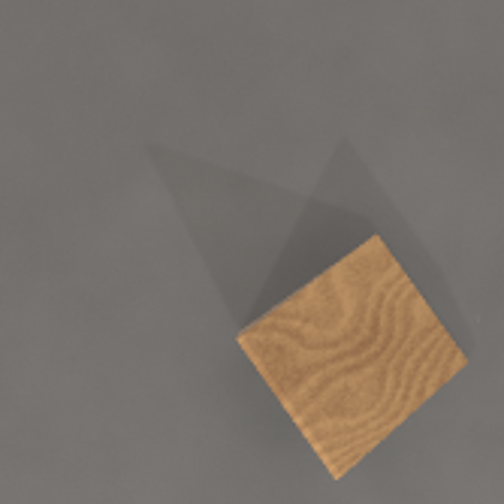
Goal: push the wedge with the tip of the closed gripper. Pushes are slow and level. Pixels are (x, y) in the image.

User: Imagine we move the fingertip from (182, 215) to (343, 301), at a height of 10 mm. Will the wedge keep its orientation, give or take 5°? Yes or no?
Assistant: No
